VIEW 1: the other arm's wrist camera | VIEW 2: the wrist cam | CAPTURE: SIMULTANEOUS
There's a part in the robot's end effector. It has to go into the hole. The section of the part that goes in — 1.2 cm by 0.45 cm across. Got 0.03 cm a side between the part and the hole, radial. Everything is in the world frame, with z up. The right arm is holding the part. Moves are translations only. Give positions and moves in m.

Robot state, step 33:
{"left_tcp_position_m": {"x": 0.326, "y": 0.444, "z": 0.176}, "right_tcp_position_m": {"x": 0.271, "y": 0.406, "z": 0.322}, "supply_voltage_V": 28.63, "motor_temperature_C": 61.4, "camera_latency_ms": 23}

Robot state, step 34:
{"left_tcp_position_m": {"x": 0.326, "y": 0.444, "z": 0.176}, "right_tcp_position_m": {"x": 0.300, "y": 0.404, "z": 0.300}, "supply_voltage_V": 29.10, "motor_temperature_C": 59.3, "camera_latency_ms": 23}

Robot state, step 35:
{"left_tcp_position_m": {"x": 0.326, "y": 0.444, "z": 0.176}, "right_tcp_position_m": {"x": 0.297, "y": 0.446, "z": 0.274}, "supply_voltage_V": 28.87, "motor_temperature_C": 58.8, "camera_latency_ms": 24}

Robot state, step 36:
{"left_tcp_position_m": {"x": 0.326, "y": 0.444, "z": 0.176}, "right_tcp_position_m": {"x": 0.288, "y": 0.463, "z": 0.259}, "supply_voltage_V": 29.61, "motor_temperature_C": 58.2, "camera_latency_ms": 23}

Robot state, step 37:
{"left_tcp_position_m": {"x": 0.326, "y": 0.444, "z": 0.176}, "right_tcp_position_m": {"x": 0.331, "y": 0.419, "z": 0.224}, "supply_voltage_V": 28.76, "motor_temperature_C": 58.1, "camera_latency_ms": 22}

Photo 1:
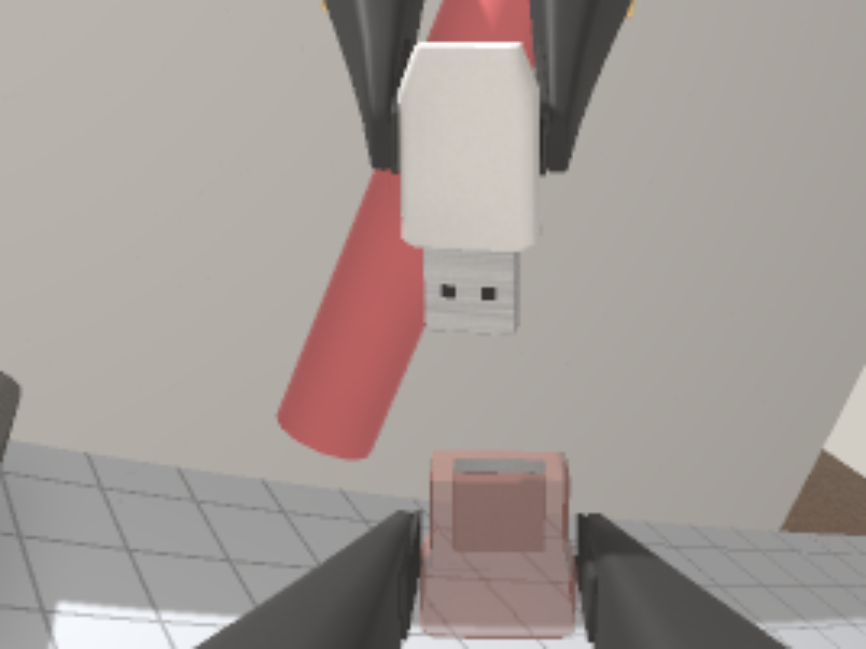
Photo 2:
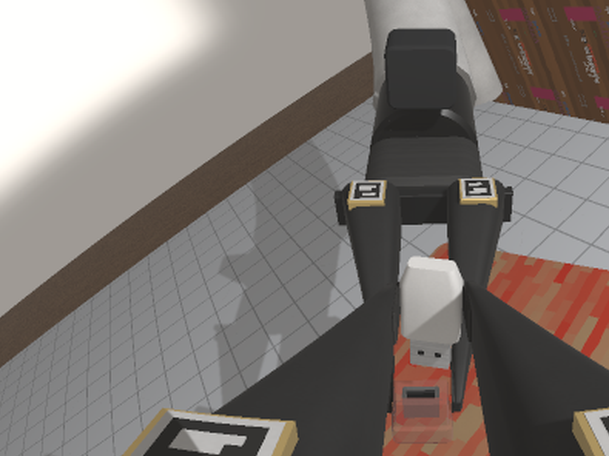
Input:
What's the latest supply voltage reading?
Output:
28.76 V
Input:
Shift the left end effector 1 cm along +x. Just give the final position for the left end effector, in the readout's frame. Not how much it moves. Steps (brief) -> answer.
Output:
Now at {"x": 0.326, "y": 0.444, "z": 0.176}
Move by {"x": 0.010, "y": 0.000, "z": 0.000}
x: 0.326 + 0.010 = 0.336
y: 0.444 + 0.000 = 0.444
z: 0.176 + 0.000 = 0.176
Answer: {"x": 0.336, "y": 0.444, "z": 0.176}
